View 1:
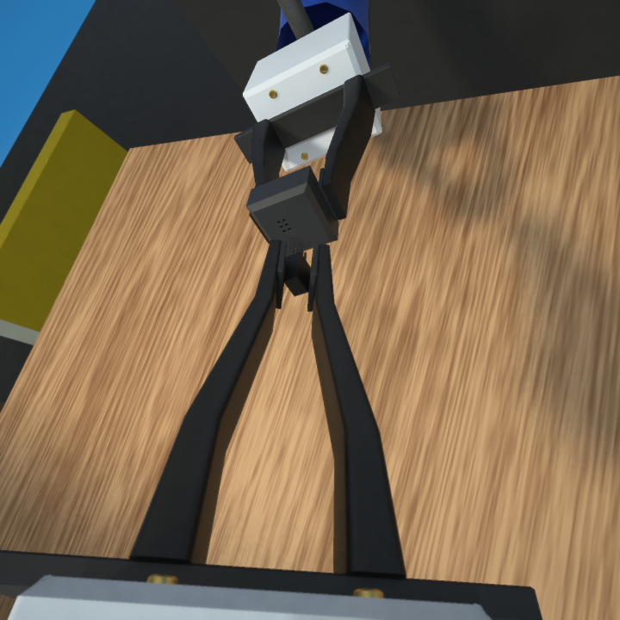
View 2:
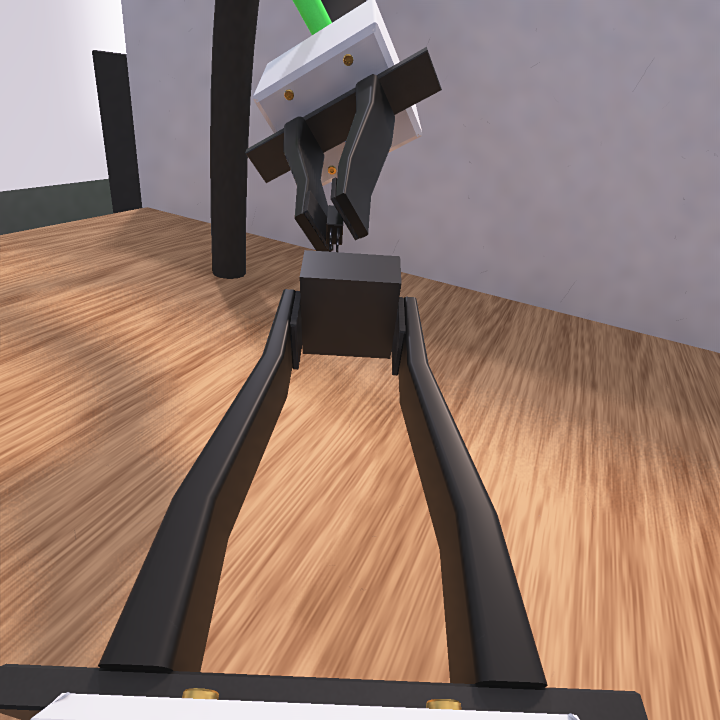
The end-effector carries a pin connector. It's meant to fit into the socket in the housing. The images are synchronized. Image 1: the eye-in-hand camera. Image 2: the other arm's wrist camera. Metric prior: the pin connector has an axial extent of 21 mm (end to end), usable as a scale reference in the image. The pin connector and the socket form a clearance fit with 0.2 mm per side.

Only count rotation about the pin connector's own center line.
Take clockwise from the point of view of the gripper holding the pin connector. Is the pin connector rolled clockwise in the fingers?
No
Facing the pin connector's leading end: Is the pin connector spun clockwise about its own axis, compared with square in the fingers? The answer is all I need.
Yes
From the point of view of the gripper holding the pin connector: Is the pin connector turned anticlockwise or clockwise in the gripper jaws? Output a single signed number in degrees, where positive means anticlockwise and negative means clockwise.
32
